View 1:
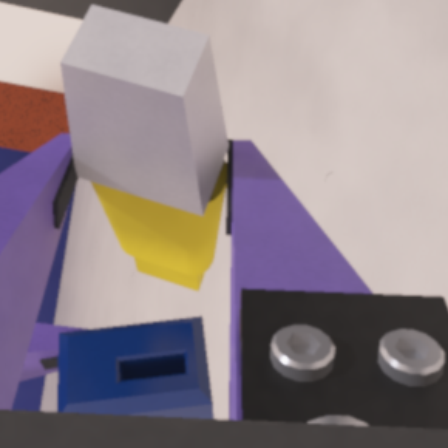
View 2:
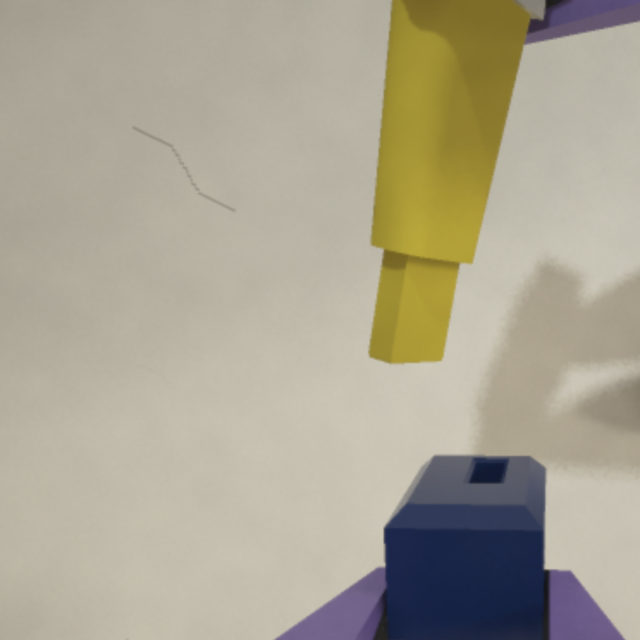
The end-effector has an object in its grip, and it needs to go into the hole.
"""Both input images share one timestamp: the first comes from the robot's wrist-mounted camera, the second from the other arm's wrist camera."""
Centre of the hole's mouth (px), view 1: (152, 365)
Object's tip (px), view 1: (171, 273)
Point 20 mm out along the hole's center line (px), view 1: (143, 316)
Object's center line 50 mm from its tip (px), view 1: (152, 152)
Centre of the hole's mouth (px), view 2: (487, 470)
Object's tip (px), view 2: (406, 359)
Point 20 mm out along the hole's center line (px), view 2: (486, 325)
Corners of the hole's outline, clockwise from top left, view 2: (476, 458), (505, 459), (499, 482), (467, 482)
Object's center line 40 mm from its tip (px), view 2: (457, 52)
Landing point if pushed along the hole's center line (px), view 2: (410, 459)
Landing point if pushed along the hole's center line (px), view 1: (175, 309)

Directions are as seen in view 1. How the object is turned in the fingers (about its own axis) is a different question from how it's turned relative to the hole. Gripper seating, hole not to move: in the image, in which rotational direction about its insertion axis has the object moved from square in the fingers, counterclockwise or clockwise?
Clockwise

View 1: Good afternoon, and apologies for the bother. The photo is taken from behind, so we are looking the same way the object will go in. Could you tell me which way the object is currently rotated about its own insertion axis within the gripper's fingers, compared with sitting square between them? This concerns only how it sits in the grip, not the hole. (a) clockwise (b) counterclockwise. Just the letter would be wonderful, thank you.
a

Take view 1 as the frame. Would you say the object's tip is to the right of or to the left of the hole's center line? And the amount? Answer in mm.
Right, 6 mm

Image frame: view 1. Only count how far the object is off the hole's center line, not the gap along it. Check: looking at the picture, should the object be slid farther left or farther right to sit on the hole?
Farther left

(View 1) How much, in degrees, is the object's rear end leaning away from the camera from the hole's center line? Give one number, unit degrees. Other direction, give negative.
-11

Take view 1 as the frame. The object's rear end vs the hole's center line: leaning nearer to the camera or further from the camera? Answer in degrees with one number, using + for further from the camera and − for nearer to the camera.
-11

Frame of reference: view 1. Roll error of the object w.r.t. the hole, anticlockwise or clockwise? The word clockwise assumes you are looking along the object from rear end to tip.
Clockwise

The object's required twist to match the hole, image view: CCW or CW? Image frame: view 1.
CCW

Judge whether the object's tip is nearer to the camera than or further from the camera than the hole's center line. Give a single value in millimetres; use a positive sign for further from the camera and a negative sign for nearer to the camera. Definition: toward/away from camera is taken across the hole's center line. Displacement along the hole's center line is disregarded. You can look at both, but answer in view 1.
11

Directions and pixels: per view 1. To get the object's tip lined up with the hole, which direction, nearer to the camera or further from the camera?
Nearer

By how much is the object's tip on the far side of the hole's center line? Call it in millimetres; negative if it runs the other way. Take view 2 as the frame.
7
